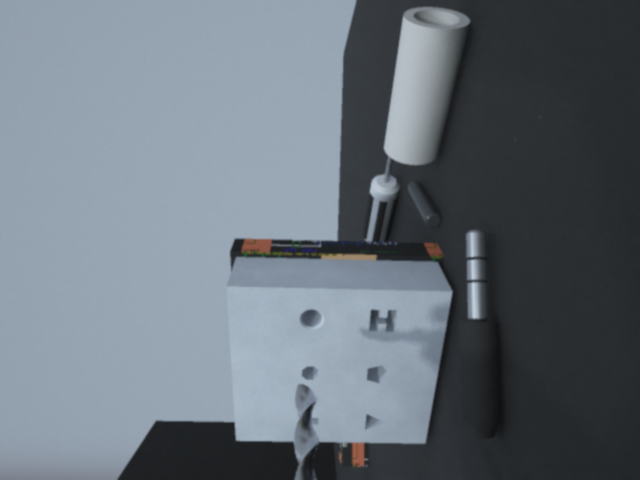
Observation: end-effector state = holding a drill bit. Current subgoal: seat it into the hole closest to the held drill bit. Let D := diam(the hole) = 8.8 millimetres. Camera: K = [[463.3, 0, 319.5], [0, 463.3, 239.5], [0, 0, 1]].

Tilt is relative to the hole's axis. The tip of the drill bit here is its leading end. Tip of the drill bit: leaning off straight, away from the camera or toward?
Away
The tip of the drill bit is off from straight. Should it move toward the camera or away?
toward
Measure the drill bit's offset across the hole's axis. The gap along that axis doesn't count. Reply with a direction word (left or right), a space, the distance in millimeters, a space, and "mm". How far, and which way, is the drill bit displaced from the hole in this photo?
left 1.6 mm
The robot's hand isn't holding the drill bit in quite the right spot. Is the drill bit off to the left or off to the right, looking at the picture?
It's off to the left.
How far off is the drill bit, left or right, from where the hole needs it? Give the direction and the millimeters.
1.6 mm left
